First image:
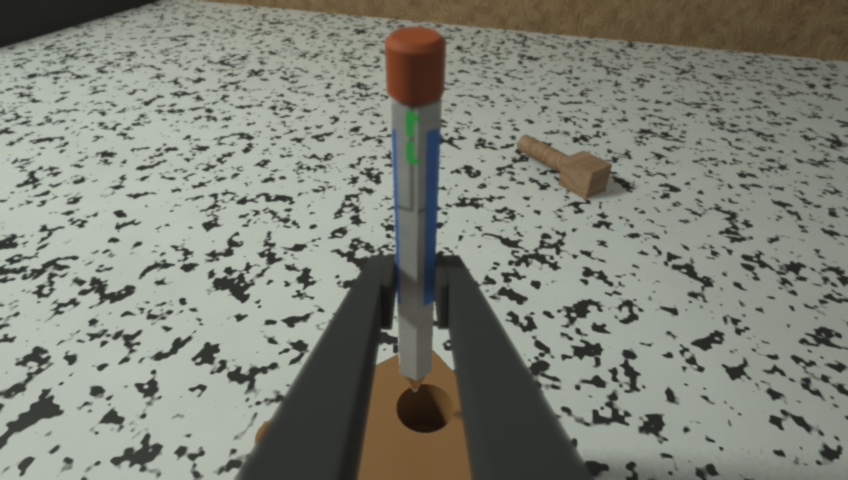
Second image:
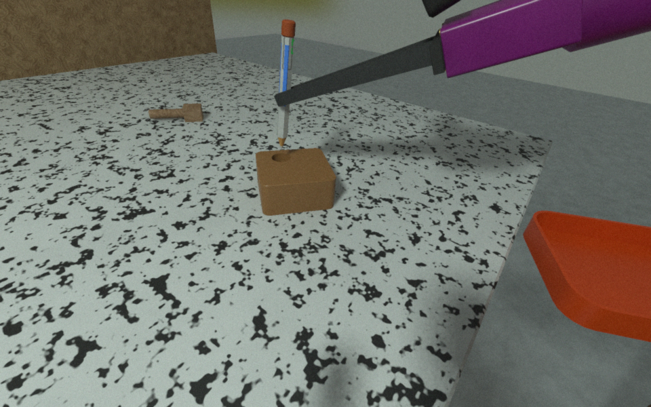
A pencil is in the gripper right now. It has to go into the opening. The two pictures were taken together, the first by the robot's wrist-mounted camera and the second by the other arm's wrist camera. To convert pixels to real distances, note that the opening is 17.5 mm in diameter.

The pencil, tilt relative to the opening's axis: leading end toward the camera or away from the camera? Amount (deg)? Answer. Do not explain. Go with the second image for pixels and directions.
2.5 deg away

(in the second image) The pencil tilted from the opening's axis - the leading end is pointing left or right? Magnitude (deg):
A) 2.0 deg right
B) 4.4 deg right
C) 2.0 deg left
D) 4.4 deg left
D

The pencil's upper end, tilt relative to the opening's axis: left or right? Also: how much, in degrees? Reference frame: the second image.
4.4 deg right

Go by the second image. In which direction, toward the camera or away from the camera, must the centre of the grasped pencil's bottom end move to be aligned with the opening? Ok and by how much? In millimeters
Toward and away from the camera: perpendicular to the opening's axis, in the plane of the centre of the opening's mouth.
4 mm away

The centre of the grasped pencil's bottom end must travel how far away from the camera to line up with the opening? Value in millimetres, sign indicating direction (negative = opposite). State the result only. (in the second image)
4
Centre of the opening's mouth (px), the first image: (424, 407)
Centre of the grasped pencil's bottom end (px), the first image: (414, 390)
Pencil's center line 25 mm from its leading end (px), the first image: (414, 336)
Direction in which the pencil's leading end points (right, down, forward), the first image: [-0.01, 0.75, 0.66]
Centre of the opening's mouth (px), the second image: (281, 157)
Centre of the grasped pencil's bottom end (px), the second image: (281, 148)
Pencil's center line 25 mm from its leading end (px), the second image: (282, 122)
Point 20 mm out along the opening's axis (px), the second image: (280, 137)
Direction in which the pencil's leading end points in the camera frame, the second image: [-0.14, 0.79, 0.60]
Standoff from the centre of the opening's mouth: 11 mm
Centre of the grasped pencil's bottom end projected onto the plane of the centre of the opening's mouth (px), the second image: (281, 159)
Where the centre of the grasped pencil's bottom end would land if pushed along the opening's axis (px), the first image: (414, 413)

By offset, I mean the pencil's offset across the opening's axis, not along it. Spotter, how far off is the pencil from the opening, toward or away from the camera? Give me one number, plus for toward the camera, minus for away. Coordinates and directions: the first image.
+2 mm

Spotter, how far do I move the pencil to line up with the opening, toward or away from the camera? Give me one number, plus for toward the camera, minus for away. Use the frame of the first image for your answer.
-2 mm
